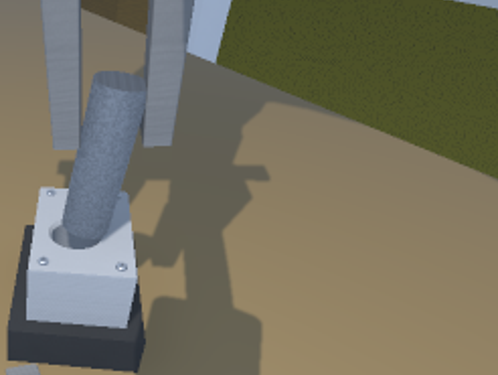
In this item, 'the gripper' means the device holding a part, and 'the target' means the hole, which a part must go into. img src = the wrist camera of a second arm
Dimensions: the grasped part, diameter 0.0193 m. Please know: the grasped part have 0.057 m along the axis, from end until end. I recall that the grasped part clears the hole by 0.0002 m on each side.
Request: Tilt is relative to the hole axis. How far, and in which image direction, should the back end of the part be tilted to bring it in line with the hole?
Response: 6° to the left
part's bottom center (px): (85, 224)
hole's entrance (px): (75, 233)
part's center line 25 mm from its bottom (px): (99, 169)
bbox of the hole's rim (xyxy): [51, 220, 99, 247]
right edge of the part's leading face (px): (108, 229)
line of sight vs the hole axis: 56°
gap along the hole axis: 3.9 mm
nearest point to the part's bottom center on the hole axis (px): (76, 225)
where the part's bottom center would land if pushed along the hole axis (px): (84, 232)
